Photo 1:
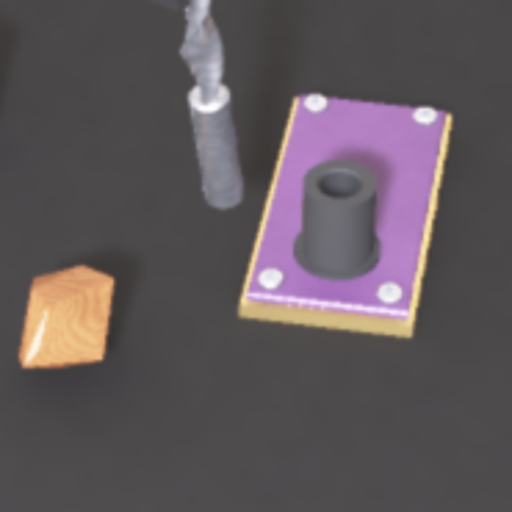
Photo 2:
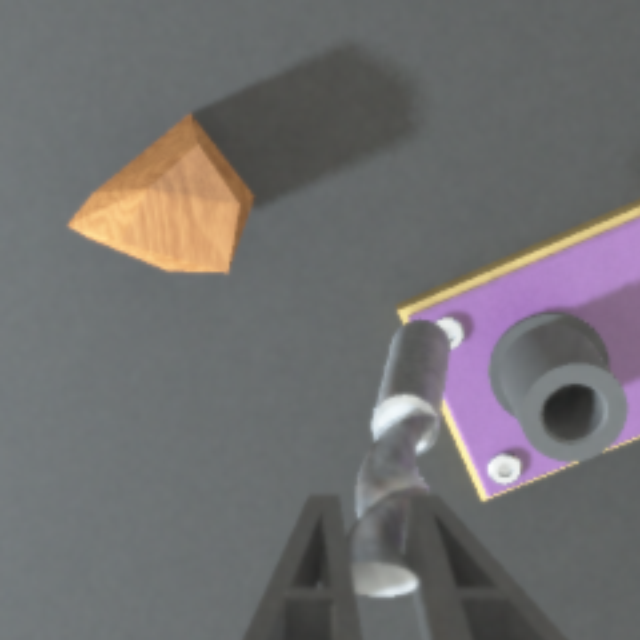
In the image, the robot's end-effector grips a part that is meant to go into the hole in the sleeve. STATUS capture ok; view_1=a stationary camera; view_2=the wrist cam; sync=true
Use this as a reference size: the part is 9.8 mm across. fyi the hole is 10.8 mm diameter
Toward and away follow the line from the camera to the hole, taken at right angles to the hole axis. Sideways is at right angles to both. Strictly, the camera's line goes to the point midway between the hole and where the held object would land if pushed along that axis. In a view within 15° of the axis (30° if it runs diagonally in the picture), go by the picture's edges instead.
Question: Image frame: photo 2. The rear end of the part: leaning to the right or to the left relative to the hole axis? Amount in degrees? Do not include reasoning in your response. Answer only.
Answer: 9.3° left
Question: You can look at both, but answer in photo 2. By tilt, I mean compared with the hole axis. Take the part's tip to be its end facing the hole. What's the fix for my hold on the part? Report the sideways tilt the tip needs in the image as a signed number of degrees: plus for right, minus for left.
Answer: -9.3°
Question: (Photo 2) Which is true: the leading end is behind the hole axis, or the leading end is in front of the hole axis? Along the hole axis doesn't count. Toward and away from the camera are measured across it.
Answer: In front
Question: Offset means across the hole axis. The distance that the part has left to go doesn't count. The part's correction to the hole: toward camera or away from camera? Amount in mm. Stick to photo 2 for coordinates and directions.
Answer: Away from camera, 27.1 mm.
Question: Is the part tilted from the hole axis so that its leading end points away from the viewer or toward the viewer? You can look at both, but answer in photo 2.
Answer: Away
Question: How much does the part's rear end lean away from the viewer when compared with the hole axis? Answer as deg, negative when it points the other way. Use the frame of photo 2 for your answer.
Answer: -4.9
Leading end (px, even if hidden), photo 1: (225, 196)
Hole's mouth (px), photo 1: (339, 182)
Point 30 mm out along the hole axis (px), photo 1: (343, 89)
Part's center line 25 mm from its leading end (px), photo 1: (214, 127)
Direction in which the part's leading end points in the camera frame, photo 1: [0.05, 0.65, 0.75]
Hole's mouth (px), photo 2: (574, 413)
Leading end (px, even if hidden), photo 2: (421, 344)
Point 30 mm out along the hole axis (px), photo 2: (616, 485)
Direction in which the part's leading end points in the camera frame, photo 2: [0.18, -0.35, 0.92]
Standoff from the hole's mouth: 7.5 mm
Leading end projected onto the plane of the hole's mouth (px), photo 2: (416, 330)
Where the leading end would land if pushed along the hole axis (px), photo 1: (224, 219)
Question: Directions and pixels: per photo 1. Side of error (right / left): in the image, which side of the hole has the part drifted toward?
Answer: Left
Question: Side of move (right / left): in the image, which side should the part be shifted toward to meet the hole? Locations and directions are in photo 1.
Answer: Right
